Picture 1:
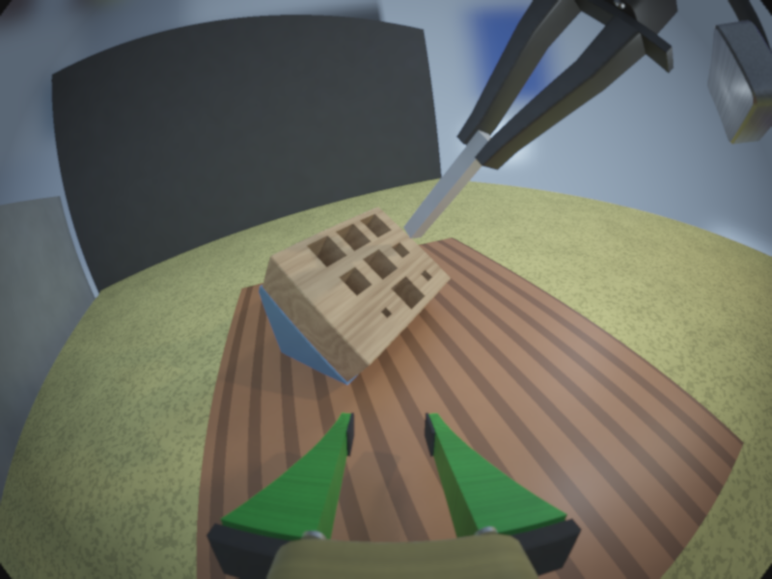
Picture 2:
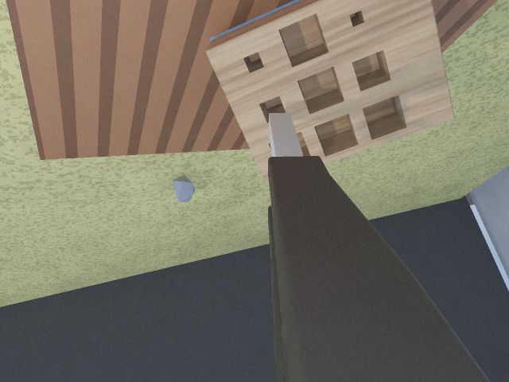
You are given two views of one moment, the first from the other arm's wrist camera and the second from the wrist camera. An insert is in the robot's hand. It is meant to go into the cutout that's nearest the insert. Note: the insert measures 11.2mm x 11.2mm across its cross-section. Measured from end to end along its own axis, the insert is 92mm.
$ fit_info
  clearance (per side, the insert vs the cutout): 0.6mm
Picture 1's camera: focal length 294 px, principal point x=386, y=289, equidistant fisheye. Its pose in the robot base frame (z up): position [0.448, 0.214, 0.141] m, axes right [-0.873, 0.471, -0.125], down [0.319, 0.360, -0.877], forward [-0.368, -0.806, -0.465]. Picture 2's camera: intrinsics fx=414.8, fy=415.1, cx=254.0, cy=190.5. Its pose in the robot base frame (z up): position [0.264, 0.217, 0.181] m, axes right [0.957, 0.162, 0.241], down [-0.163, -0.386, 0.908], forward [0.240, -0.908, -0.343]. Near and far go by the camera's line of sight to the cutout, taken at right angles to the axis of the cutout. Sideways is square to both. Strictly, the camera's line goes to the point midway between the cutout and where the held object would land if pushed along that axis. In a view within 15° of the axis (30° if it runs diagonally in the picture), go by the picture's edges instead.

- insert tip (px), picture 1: x=412, y=232
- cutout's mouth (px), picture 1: x=401, y=249
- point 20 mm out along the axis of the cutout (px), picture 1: x=414, y=233
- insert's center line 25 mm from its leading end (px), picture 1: x=429, y=210
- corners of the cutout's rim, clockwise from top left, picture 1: x=391, y=247, x=399, y=241, x=410, y=252, x=402, y=258
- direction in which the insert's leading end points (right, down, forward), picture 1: [-0.44, 0.50, 0.75]
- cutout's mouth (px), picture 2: x=273, y=110
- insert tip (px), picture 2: x=279, y=123
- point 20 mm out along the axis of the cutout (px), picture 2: x=273, y=121
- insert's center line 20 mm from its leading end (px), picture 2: x=282, y=135
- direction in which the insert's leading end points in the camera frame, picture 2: [-0.02, -0.46, 0.89]
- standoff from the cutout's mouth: 21.5 mm
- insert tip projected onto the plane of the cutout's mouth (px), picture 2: x=278, y=110
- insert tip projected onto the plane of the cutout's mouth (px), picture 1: x=398, y=249
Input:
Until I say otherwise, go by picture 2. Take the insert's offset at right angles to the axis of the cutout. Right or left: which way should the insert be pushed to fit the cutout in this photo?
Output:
It should be pushed to the left.
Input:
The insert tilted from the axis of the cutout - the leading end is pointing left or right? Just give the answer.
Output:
left
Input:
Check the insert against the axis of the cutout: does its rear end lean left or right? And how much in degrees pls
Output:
3° right
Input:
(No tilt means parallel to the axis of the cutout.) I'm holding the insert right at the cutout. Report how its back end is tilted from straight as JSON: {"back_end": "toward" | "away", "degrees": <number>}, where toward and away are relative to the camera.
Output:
{"back_end": "toward", "degrees": 2}
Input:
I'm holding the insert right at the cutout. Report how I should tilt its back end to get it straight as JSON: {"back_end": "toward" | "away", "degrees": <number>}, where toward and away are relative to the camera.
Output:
{"back_end": "away", "degrees": 2}
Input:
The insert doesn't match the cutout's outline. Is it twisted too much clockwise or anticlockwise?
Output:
clockwise
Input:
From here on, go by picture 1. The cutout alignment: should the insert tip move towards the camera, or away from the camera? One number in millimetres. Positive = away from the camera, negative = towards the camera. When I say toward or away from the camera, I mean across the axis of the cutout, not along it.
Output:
2.4
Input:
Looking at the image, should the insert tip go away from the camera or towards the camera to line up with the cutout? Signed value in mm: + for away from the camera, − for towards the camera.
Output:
2.4
